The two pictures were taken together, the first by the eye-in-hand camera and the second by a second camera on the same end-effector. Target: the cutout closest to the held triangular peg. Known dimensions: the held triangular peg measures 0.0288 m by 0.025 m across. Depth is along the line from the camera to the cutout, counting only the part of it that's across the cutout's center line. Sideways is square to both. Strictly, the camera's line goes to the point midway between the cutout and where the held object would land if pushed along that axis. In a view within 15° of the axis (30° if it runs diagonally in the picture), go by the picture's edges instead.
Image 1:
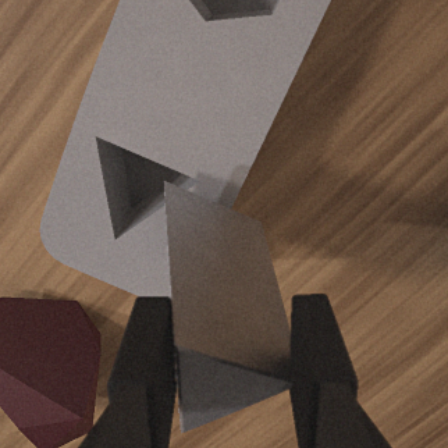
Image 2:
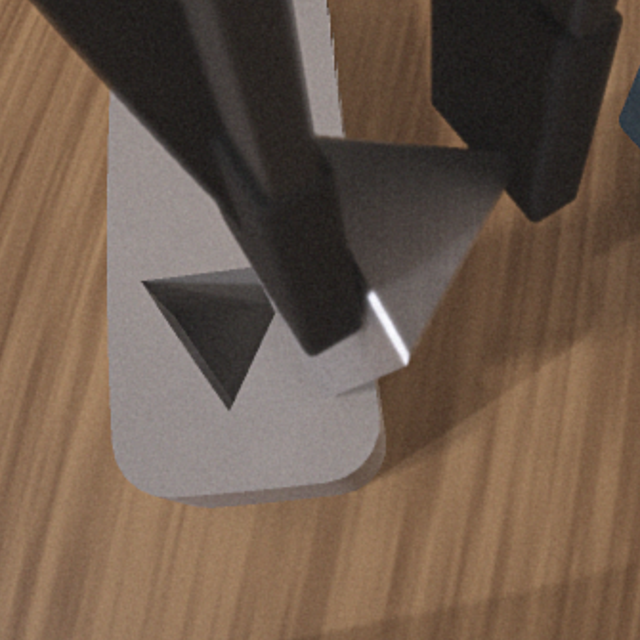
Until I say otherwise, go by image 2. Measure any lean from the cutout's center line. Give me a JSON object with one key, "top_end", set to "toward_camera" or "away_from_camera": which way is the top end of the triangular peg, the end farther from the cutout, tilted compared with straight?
{"top_end": "toward_camera"}
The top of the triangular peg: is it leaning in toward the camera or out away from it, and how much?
In toward the camera, 14 degrees
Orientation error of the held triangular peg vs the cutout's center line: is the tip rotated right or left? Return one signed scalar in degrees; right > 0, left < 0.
-10
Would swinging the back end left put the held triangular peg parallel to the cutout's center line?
yes
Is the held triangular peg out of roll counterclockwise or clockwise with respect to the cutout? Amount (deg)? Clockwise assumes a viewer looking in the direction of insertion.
7 degrees clockwise
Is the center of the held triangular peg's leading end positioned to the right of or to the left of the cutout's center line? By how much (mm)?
16.7 mm right
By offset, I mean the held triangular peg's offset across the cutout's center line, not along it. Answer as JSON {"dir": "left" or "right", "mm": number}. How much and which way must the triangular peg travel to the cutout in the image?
{"dir": "left", "mm": 16.7}
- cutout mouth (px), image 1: (136,186)
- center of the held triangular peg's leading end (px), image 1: (197,224)
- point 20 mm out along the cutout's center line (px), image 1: (119,215)
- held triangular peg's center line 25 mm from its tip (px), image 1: (206,289)
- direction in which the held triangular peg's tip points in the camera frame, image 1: [-0.11, -0.58, 0.81]
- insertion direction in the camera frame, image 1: [0.07, -0.38, 0.92]
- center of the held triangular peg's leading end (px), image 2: (324,302)
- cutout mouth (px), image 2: (221,316)
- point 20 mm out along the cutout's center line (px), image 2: (193,280)
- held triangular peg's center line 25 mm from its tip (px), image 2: (353,271)
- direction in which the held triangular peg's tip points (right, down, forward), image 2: [-0.24, 0.31, 0.92]
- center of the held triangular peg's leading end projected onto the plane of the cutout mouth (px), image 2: (327,309)
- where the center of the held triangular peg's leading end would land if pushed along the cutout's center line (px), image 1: (199,218)
